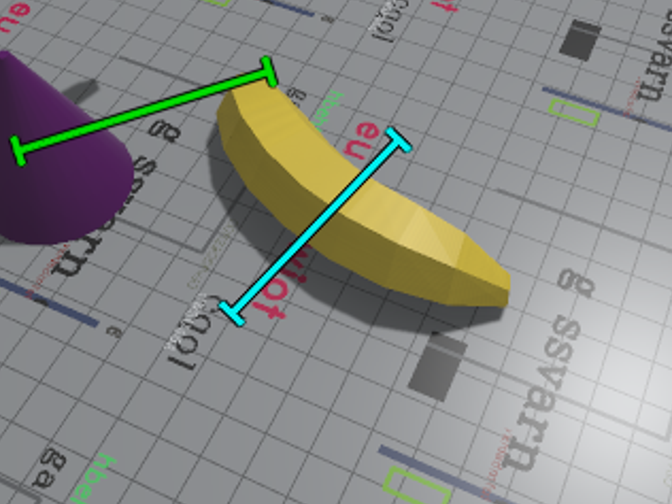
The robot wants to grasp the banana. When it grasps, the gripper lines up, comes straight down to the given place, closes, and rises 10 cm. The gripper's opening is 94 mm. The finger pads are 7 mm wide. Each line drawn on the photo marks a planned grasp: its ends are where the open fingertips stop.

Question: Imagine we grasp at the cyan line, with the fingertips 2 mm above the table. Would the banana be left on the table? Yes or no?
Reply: No
